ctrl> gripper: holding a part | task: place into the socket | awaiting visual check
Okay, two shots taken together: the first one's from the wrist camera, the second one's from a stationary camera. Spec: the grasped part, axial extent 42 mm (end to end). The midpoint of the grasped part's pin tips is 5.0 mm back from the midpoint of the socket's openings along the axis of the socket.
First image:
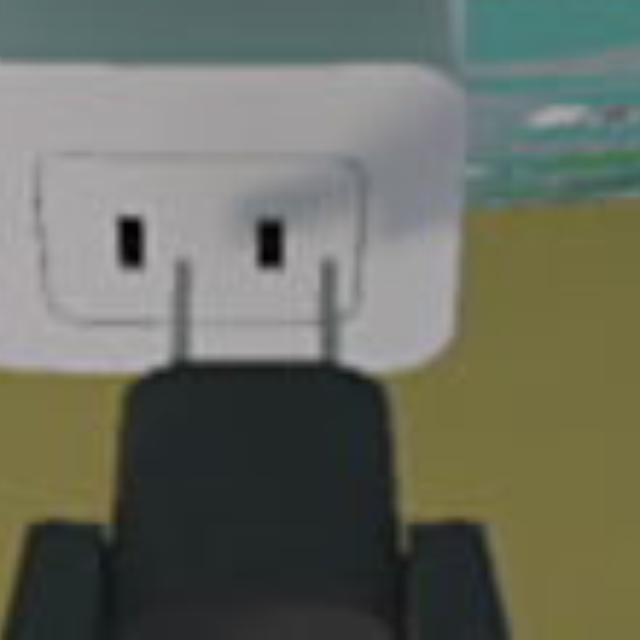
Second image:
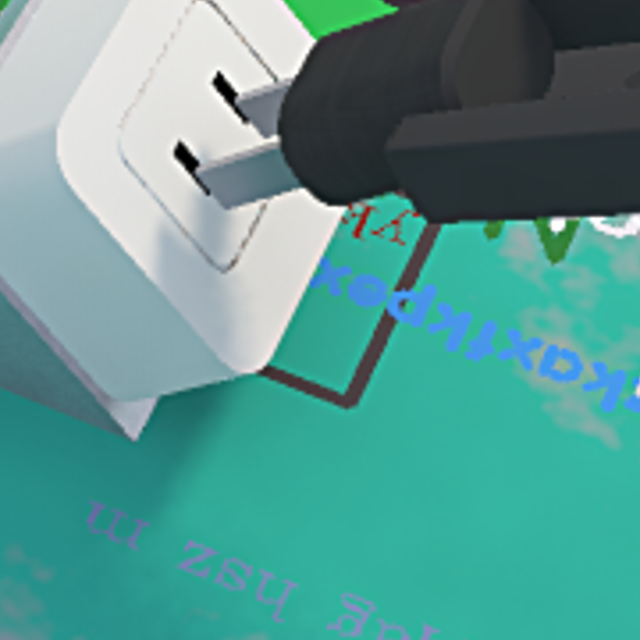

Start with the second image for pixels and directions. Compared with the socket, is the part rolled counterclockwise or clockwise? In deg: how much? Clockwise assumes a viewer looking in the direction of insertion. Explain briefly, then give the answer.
Across its tip, its midline runs from (214, 134) to (245, 171)
Matched to the socket, that would run from (214, 134) to (245, 171)
So it's rolled about 0°
Answer: 0 deg
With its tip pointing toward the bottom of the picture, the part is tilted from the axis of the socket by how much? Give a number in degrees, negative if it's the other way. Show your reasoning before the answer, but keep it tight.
Tip at (229, 152)
30 mm back along its center line: (423, 92)
If it were straight, that would be at (423, 92)
The difference has a component of 0.0 px toward the bottom of the picture
At about 8.84 px/mm, that's 0.0 / 8.84 = 0.0 mm
Its tail end leans asin(0.0 / 30) = 0° that way
Answer: 0
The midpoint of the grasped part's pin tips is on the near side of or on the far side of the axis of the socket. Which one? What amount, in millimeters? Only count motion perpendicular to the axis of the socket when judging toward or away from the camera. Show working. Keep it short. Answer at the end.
The second image: tip at (229, 152), socket at (213, 132)
The first image: tip at (255, 278), socket at (200, 244)
Let g be the gap along the axis, d the offset away from the second image's camera, and s the offset downward in the second image
s ≈ 2.9 mm
In the second image it looks 1.1 mm out along the axis: 0.76 g + 0.65 d = 1.1
In the first image it looks 3.1 mm out along the axis: 0.71 g - 0.34 d - 0.61 s = 3.1
Solving: g = 4.9 mm, d = -4.1 mm
Answer: 4.1 mm to the near side
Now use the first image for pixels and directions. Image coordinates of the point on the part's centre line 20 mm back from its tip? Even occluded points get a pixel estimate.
(255, 443)
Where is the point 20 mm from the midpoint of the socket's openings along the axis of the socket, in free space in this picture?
(195, 403)
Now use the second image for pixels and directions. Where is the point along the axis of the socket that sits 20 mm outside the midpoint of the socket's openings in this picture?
(337, 92)
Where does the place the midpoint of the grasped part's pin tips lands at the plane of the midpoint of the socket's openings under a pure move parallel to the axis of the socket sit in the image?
(199, 162)
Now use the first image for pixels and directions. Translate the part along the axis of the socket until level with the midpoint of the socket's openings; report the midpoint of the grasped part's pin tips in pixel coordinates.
(255, 241)
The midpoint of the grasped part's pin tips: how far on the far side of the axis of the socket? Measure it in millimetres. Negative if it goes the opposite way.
-0.5
